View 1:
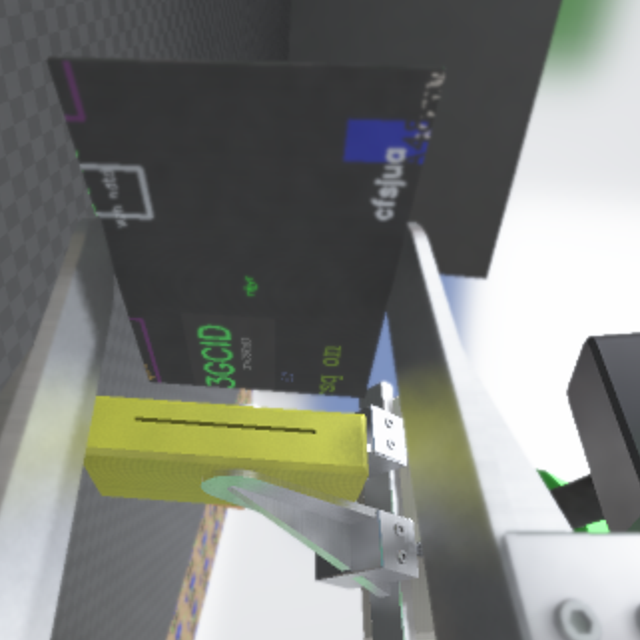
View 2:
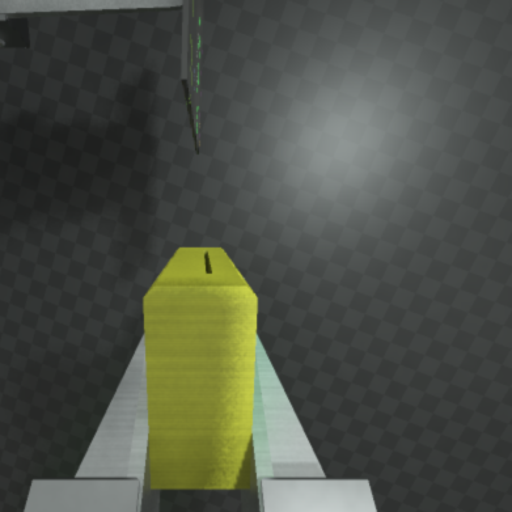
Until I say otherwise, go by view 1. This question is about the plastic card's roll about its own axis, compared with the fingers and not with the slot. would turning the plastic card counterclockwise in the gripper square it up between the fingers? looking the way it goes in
yes
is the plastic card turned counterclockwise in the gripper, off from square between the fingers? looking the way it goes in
no
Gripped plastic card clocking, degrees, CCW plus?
-5°
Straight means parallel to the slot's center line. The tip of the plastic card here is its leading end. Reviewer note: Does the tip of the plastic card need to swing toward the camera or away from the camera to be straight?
The tip needs to swing 2° away from the camera.
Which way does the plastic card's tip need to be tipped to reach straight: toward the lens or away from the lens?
Away from the lens, by 2°.
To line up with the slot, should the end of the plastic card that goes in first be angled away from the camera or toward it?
away
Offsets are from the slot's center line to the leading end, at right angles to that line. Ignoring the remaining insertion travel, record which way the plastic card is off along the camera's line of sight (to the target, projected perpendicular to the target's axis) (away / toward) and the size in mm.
Toward, 4.3 mm
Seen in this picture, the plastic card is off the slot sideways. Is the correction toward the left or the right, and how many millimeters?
Toward the left, 8.5 mm
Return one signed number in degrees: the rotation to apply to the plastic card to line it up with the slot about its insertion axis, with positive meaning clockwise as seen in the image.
-2
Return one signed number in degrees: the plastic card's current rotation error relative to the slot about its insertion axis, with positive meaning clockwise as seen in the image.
2
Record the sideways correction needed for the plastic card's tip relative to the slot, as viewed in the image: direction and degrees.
Left, 2°
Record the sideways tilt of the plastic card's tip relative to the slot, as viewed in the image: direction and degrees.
Right, 2°
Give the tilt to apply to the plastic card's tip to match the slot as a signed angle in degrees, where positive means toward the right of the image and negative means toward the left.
-2°
